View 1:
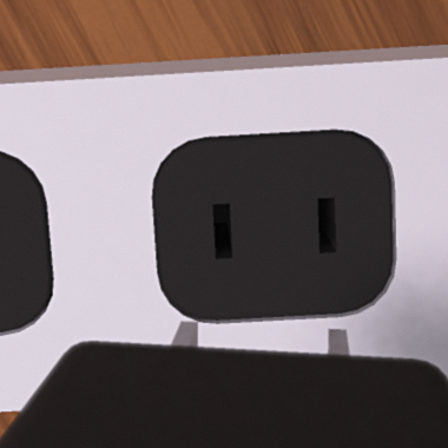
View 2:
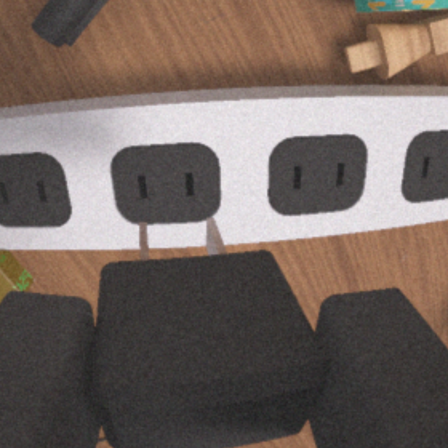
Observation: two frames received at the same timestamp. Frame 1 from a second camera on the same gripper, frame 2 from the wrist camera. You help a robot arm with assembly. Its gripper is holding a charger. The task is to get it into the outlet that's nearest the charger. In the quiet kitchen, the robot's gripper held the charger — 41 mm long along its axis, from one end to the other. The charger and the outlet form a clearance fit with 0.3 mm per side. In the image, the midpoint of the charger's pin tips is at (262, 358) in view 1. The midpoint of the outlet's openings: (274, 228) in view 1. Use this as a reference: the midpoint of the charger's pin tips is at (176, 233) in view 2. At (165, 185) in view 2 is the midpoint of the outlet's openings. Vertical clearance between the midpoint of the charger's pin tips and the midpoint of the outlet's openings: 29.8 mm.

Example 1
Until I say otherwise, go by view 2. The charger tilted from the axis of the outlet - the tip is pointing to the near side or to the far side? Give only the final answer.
Near side
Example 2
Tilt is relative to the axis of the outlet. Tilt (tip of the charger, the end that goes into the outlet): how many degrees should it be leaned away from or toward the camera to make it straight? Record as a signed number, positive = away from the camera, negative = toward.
1.7°
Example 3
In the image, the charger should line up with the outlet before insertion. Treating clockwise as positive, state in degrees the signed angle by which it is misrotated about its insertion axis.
+3.4°
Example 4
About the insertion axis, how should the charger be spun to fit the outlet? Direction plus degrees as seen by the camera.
CCW 3.4°
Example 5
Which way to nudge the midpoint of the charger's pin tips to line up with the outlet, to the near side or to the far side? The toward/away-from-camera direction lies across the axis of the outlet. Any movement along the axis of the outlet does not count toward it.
Far side
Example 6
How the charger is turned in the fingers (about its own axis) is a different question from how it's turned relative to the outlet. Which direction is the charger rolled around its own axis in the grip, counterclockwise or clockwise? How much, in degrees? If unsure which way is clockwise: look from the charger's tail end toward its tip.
Clockwise, 0.2 deg
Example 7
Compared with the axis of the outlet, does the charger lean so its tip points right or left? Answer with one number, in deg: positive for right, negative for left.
-7.9
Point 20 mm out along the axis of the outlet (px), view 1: (294, 285)
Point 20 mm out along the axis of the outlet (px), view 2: (160, 222)
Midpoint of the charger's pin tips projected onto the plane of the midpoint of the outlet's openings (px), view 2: (180, 175)
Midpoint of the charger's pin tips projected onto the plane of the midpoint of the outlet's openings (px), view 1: (242, 253)
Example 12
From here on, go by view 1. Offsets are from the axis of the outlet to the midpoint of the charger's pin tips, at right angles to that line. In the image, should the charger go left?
No
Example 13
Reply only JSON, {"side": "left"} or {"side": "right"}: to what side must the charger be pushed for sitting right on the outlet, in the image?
{"side": "right"}
